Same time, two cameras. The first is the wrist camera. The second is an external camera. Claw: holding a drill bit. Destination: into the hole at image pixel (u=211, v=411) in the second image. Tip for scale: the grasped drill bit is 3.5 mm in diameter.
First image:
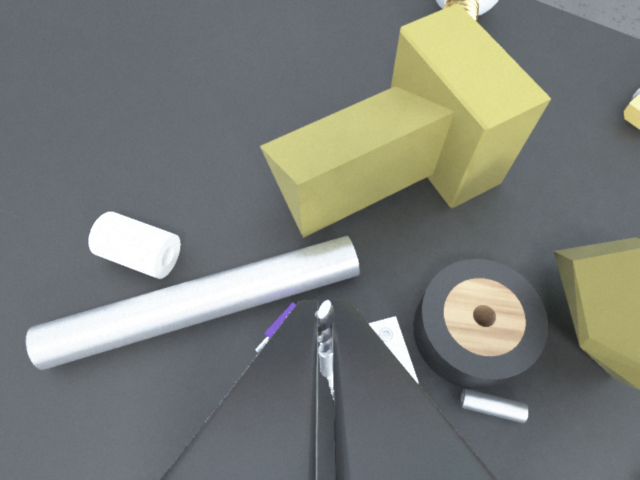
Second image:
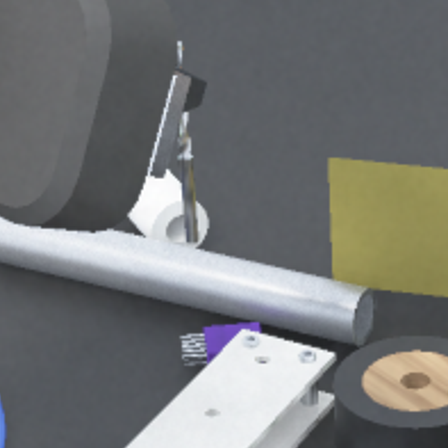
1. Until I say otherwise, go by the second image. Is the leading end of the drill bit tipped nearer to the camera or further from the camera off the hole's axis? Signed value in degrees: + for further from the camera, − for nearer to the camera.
0

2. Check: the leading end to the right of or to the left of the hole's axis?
Left

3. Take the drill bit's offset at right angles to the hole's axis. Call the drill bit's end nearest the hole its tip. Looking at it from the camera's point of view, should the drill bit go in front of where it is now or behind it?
front
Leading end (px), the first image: (327, 370)
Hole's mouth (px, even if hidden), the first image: (385, 440)
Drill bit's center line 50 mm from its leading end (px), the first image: (324, 316)
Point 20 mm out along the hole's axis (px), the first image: (392, 435)
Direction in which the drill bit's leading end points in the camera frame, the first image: [0.02, 0.43, 0.90]
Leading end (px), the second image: (192, 241)
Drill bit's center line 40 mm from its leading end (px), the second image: (179, 98)
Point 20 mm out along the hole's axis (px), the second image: (206, 346)
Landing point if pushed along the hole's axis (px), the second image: (202, 361)
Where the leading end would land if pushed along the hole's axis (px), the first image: (326, 391)
